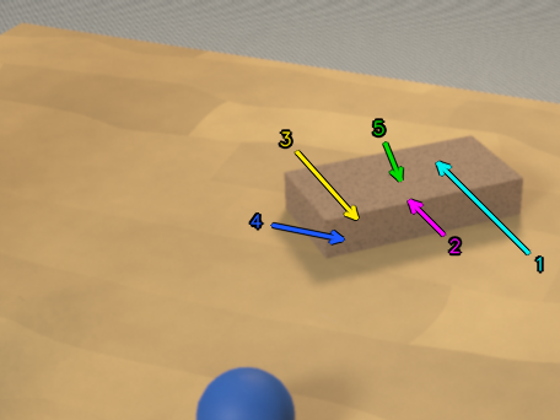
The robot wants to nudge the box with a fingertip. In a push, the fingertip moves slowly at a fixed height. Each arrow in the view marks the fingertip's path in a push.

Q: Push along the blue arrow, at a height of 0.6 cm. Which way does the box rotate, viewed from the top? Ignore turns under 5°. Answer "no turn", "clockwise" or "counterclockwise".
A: counterclockwise
